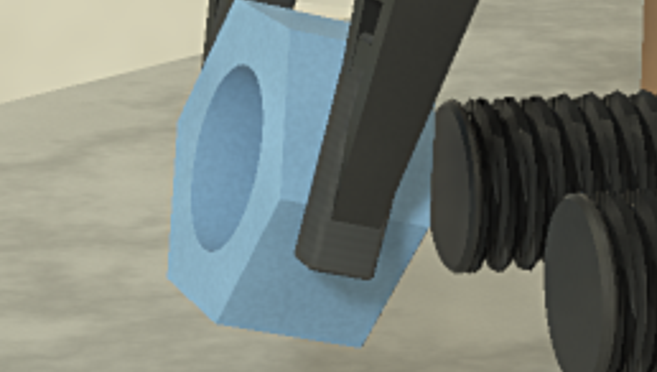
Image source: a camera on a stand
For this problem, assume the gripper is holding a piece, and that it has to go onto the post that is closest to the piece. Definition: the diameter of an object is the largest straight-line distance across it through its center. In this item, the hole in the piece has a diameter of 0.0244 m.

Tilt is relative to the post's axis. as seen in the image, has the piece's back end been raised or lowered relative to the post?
it's been raised.

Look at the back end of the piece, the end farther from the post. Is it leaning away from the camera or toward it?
Toward it

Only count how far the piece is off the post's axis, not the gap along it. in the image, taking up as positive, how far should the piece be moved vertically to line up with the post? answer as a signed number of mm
-0.7 mm

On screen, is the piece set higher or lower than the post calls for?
higher
